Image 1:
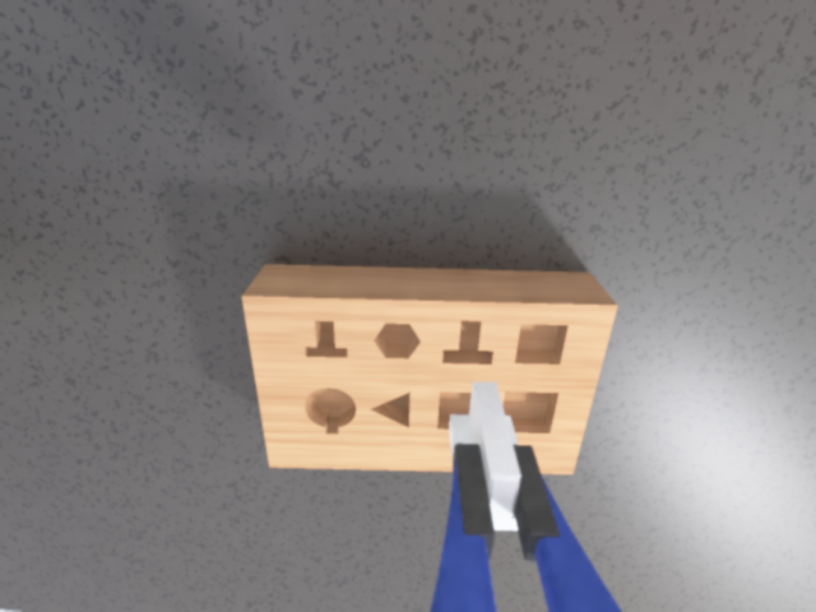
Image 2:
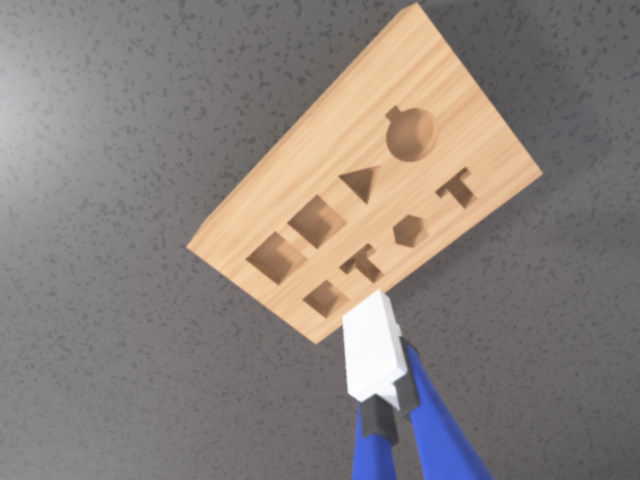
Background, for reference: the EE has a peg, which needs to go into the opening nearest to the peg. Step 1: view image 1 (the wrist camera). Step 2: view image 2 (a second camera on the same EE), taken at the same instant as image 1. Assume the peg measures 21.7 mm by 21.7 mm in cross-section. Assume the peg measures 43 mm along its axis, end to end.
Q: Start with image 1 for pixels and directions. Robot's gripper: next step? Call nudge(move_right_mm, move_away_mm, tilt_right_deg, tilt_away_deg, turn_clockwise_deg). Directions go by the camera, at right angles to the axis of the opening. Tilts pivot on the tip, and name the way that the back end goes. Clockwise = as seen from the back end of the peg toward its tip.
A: nudge(0.2, 0.2, 0, 0, 0)
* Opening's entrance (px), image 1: (469, 343)
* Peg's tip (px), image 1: (481, 404)
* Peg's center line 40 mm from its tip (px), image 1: (499, 497)
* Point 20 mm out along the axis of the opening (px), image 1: (474, 369)
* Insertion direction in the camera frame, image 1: [0.01, -0.47, 0.88]
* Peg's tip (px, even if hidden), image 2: (376, 315)
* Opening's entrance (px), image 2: (366, 267)
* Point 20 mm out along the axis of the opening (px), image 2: (370, 288)
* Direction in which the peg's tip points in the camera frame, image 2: [0.01, -0.47, 0.88]
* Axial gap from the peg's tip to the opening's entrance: 41.3 mm
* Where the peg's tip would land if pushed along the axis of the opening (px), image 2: (366, 267)
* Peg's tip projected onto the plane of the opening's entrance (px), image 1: (468, 342)
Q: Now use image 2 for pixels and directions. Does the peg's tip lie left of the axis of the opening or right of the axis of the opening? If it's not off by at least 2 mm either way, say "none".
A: none
